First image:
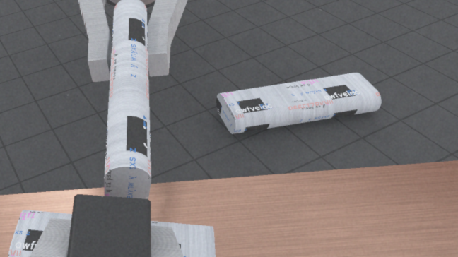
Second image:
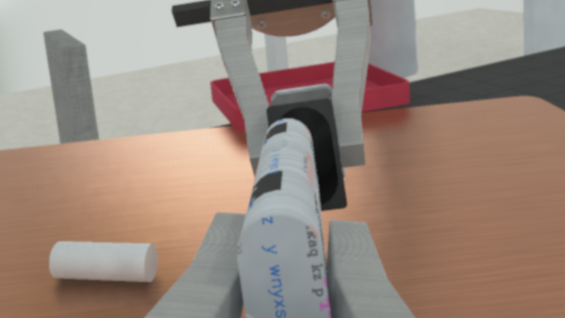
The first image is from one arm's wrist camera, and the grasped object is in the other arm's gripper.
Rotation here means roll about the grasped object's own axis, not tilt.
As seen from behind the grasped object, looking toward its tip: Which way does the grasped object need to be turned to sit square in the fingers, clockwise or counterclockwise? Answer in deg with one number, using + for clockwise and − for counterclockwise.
+10.6

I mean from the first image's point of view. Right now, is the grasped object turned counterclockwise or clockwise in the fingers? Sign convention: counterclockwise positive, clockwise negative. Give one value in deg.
-10.6

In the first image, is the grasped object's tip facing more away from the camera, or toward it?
toward
